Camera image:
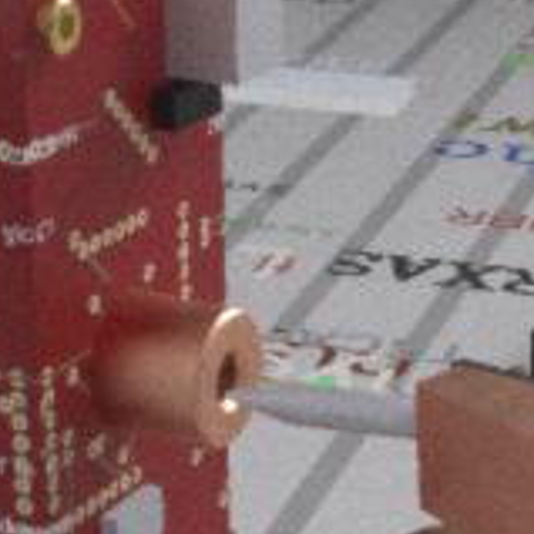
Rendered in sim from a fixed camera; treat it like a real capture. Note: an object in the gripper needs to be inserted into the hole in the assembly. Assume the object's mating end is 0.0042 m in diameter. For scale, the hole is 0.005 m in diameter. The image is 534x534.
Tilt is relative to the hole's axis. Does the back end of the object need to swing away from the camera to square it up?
No
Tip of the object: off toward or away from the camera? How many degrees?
Toward, 20.2°
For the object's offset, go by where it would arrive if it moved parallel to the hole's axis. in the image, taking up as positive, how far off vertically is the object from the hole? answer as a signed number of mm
-1.7 mm
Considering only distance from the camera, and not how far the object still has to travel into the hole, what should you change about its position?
Move it farther from the camera
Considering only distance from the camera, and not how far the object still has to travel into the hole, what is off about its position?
It is too close to the camera
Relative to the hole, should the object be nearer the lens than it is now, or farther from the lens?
Farther
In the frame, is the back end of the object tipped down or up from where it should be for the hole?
up
